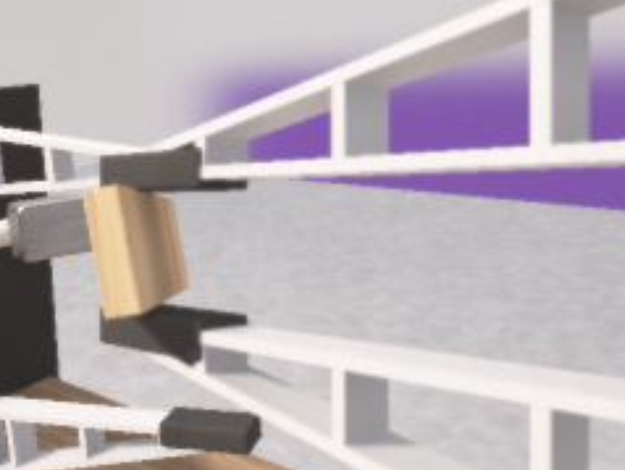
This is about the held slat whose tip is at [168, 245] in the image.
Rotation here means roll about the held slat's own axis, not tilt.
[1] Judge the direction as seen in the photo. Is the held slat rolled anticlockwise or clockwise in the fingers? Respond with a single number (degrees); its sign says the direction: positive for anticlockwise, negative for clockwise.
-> 11.1

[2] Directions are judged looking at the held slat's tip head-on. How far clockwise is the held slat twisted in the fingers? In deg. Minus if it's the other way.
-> 11.1

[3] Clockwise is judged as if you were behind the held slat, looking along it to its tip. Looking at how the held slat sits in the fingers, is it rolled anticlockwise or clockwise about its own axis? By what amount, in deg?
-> 11.1° anticlockwise

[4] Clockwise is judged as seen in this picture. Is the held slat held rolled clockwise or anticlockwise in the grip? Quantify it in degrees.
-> 11.1° anticlockwise
